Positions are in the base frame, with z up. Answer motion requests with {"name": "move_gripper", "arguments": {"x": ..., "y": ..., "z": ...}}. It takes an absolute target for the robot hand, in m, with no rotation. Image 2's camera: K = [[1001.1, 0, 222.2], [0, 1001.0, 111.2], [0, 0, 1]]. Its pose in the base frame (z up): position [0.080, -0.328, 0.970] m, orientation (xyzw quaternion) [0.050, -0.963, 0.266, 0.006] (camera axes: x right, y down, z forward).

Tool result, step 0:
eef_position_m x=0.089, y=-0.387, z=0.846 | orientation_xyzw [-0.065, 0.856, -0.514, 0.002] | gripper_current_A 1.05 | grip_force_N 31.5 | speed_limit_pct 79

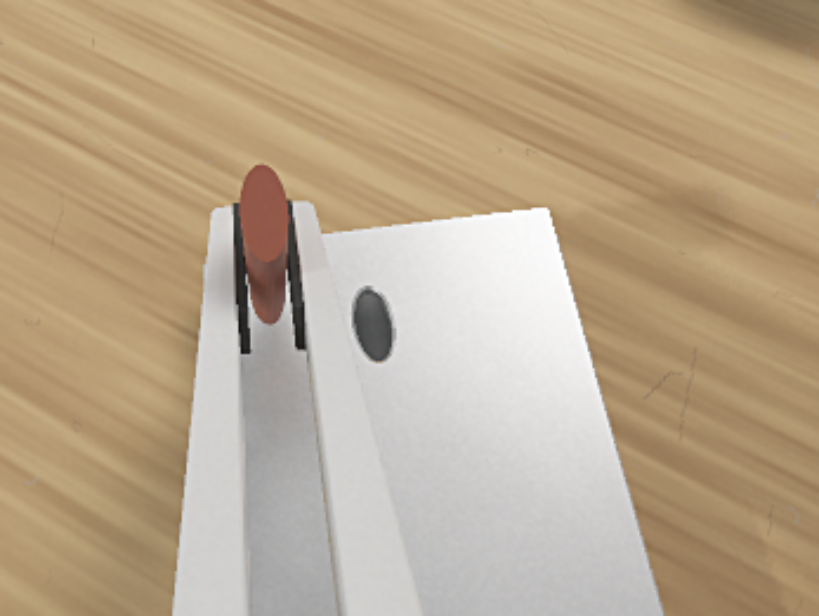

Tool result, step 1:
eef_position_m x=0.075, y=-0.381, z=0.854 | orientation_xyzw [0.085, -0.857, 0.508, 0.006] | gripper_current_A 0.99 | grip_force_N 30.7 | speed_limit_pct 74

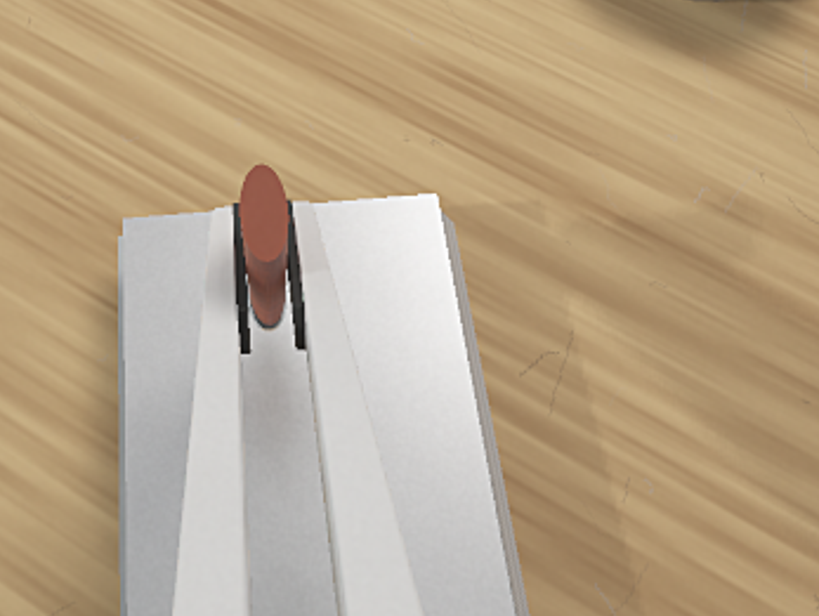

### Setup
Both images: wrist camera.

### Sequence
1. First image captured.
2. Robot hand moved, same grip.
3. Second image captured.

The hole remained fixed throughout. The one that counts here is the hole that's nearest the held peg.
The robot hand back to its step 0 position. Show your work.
Now at x=0.075, y=-0.381, z=0.854
Move by x=0.014, y=-0.006, z=-0.008
x: 0.075 + 0.014 = 0.089
y: -0.381 - 0.006 = -0.387
z: 0.854 - 0.008 = 0.846
=> {"name": "move_gripper", "arguments": {"x": 0.089, "y": -0.387, "z": 0.846}}
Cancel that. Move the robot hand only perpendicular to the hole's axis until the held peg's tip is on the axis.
{"name": "move_gripper", "arguments": {"x": 0.076, "y": -0.386, "z": 0.854}}
